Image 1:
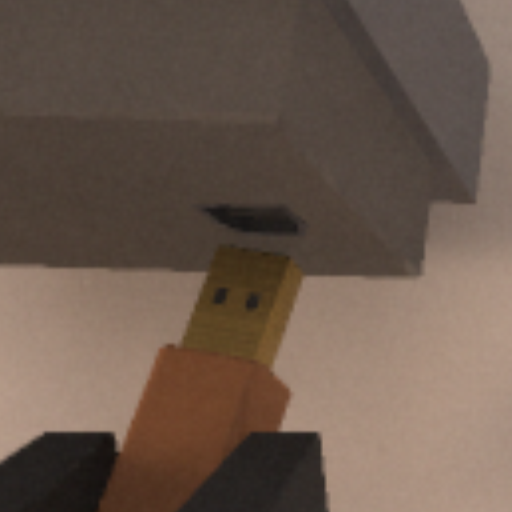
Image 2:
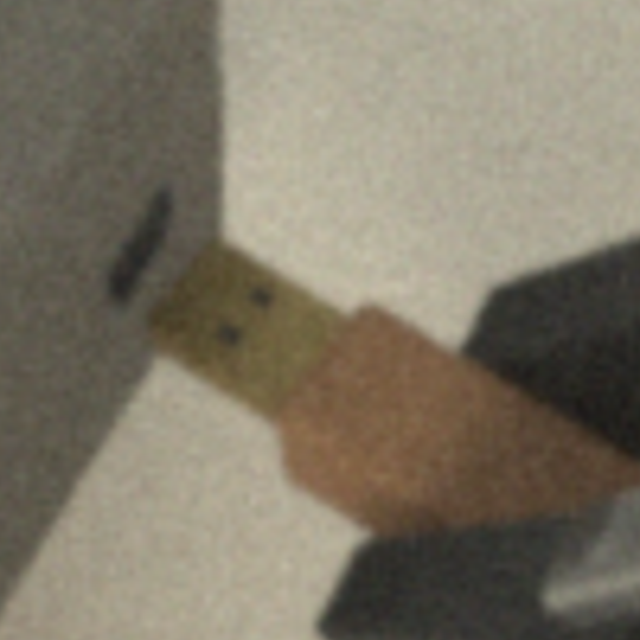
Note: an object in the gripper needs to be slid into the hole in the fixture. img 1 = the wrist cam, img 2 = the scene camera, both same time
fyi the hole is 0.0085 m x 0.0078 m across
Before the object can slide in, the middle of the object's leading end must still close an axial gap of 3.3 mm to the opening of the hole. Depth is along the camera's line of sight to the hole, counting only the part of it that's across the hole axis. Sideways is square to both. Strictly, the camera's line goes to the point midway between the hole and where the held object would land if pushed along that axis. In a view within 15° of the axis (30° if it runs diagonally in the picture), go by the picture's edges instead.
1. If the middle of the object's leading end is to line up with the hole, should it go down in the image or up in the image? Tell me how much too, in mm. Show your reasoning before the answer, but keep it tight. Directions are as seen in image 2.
Leading end at (183, 300), hole at (140, 251)
Gap along the axis ≈ 3.3 mm
Pushed straight in, it lands at (142, 280)
Its miss has a component of 25.1 px down in the image
Scale that way ≈ 14.63 px/mm
Offset = 25.1 / 14.63 = 1.7 mm
=> 1.7 mm up
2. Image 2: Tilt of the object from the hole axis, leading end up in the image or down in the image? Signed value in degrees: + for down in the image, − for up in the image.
-5
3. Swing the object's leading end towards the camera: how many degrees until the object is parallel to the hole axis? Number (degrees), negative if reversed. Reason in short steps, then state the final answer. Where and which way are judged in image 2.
If it were straight, the object would be seen about 77° from end-on
It's seen about 69° from end-on
Its back end leans 77 - 69 = 8° towards the camera, so its leading end points away from the camera
=> 8
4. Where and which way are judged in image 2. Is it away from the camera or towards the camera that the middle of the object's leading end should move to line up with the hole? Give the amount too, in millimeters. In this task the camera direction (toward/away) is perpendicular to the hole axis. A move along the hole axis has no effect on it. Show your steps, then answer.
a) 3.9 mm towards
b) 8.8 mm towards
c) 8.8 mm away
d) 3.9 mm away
Image 2: leading end at (183, 300), hole at (140, 251)
Image 1: leading end at (266, 263), hole at (256, 220)
Let g be the gap along the axis, d the offset away from image 2's camera, and s the offset downward in image 2
s ≈ 1.7 mm
In image 2 it looks 4.2 mm out along the axis: 0.97 g + 0.24 d = 4.2
In image 1 it looks 1.7 mm across the axis (right is positive): 0.73 d - 0.69 s = 1.7
Solving: g = 3.4 mm, d = 3.9 mm
=> a
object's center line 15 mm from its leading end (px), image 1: (219, 394)
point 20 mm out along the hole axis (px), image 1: (225, 407)
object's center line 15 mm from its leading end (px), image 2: (360, 410)
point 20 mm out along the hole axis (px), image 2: (402, 379)
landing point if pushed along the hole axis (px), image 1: (271, 234)
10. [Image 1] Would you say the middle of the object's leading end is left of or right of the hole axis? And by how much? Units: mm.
1.7 mm right
